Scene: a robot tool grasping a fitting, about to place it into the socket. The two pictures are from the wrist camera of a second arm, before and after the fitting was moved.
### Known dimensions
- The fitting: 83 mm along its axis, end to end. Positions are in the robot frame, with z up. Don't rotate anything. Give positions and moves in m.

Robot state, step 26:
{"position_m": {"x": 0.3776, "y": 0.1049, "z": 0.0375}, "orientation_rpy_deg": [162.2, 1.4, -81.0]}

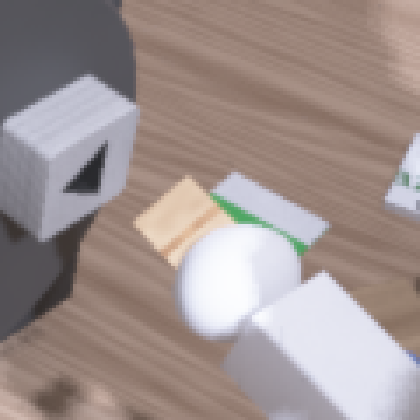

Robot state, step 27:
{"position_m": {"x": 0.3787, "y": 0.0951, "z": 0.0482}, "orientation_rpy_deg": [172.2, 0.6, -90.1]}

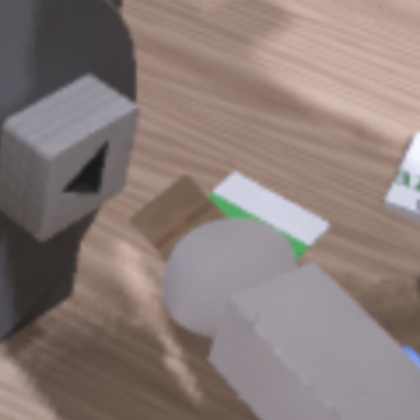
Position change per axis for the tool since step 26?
{"x": 0.0011, "y": -0.0098, "z": 0.0107}
